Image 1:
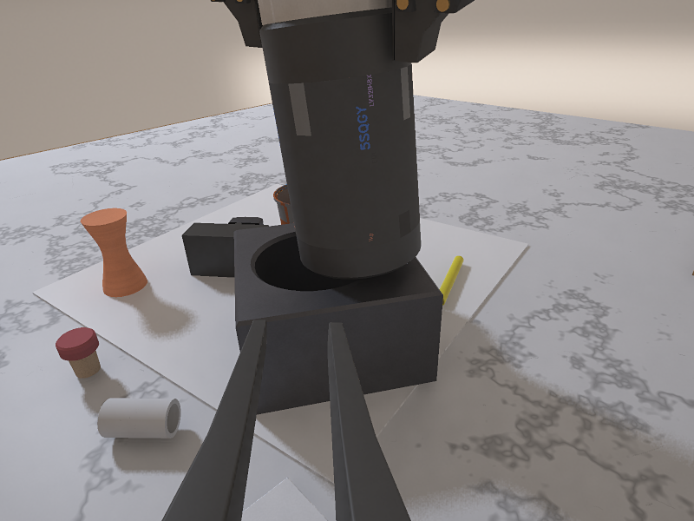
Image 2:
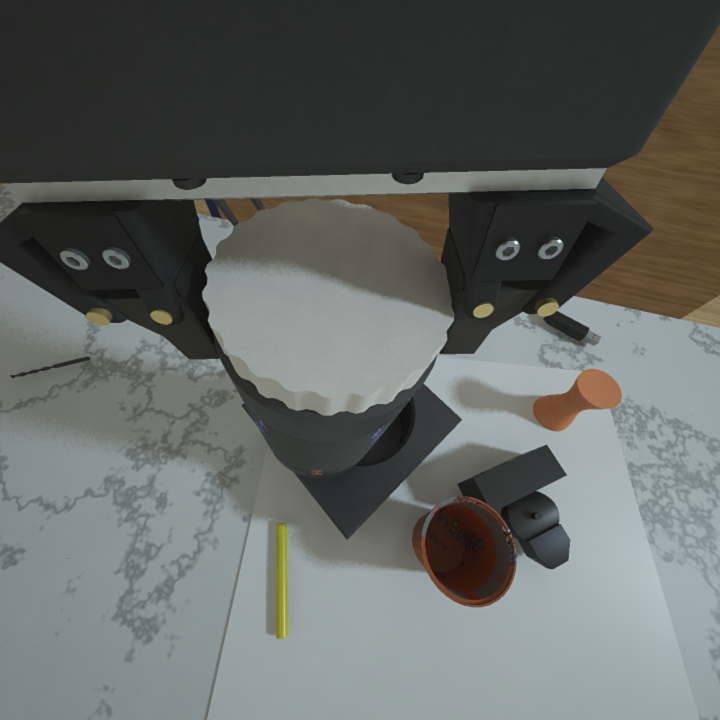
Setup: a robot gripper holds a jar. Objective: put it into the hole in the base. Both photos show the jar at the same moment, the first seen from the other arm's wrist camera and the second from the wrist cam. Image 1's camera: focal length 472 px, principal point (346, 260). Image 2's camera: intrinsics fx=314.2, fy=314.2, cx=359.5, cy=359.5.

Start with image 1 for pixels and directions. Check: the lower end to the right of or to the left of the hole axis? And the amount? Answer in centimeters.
Right, 2.46 cm
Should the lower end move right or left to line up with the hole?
Left
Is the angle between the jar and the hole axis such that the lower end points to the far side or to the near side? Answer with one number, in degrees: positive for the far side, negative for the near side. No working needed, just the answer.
-3
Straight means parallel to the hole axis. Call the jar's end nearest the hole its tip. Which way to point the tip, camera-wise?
Away from the camera.
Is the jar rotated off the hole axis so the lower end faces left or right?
Right
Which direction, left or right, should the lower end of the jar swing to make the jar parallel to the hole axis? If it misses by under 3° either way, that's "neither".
Left
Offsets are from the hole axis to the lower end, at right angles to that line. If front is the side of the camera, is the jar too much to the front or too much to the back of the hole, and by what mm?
Too much to the front, 4.4 mm.
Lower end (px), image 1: (360, 251)
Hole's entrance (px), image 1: (314, 256)
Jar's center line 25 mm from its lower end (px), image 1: (355, 207)
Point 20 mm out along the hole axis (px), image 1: (312, 222)
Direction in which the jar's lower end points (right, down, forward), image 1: [0.12, 0.89, 0.44]
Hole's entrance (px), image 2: (360, 408)
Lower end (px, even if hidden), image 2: (321, 421)
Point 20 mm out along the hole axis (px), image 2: (361, 397)
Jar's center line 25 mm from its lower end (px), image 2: (322, 408)
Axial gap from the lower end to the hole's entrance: 0.39 cm
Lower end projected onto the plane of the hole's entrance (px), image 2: (321, 423)
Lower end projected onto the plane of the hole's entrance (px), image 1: (360, 257)
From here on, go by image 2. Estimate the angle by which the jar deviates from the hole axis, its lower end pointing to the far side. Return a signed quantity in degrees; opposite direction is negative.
0
